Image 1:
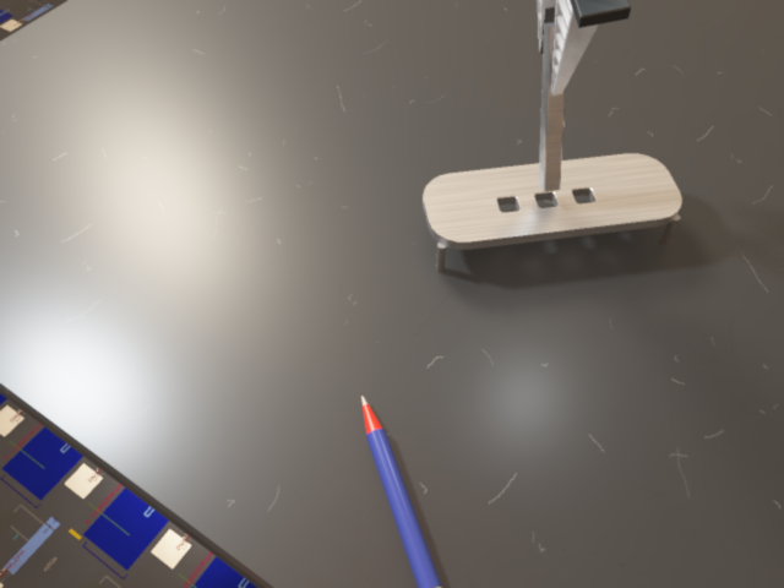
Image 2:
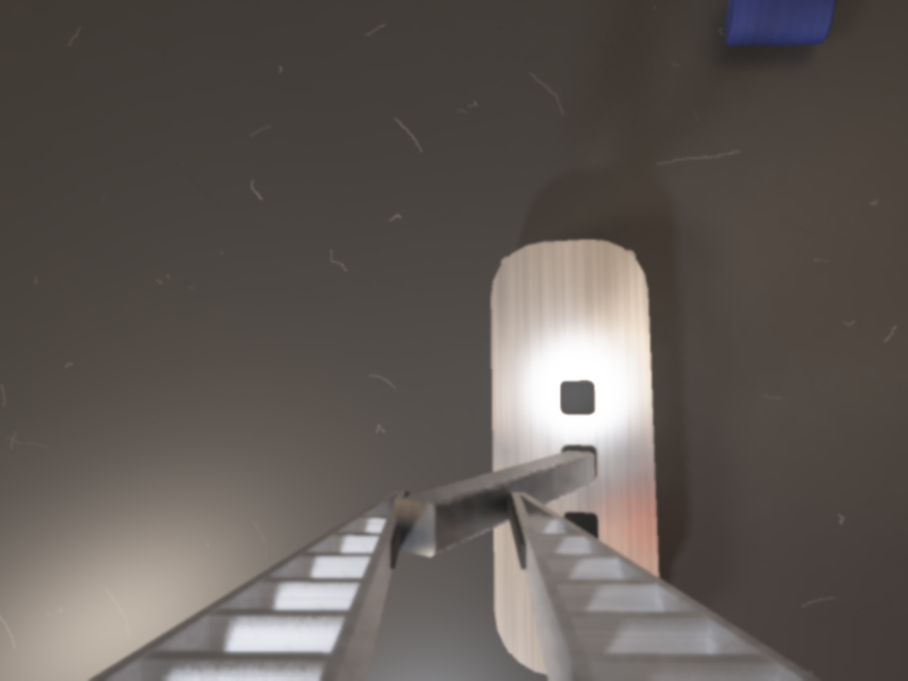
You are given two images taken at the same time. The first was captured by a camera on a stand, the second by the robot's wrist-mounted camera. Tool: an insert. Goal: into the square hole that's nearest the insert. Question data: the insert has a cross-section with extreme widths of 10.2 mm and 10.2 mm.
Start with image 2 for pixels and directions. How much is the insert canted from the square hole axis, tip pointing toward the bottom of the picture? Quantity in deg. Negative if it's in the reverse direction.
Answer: -1
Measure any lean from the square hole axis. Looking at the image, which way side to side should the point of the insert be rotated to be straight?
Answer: Left
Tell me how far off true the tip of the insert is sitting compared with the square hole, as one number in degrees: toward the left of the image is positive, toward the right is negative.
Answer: -22°
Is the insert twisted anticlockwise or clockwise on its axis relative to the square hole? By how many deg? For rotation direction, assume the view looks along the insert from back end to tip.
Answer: clockwise, 1°
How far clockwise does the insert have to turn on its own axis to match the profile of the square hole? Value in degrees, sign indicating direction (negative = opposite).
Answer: -1
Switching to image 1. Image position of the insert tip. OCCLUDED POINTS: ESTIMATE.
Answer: (549, 187)
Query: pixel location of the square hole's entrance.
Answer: (546, 199)
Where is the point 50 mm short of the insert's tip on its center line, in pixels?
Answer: (553, 98)
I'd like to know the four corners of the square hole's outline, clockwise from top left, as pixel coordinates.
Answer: (534, 193), (553, 191), (559, 205), (539, 208)
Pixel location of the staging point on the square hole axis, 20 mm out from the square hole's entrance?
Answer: (552, 174)
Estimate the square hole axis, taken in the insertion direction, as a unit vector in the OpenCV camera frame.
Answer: [0.01, 0.59, 0.81]
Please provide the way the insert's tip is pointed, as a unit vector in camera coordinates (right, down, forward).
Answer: [0.09, 0.84, 0.54]
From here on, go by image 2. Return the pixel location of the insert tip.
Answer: (579, 467)
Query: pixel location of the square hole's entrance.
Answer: (579, 463)
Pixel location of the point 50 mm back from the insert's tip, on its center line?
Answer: (505, 494)
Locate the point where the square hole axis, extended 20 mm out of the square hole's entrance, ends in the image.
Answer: (579, 471)
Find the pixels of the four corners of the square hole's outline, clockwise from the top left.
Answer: (561, 445), (596, 446), (597, 481), (562, 480)
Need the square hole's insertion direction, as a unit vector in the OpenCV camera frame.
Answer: [0.21, 0.10, 0.97]
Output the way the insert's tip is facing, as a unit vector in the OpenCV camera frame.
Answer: [0.55, 0.06, 0.83]
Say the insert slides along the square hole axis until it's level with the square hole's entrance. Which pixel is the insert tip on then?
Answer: (579, 463)
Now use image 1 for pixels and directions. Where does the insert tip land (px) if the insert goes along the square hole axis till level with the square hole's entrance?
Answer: (546, 199)
